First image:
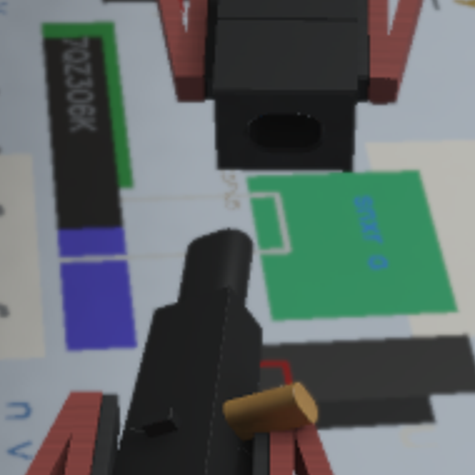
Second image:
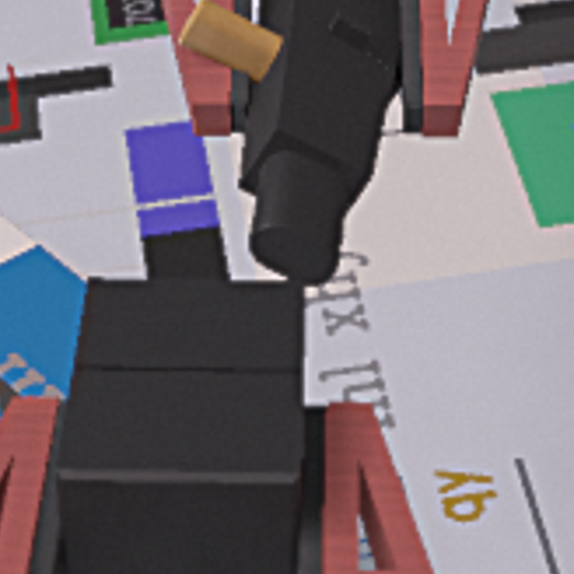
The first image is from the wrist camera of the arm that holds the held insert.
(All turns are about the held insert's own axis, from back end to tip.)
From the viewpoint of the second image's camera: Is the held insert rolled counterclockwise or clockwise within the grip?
clockwise
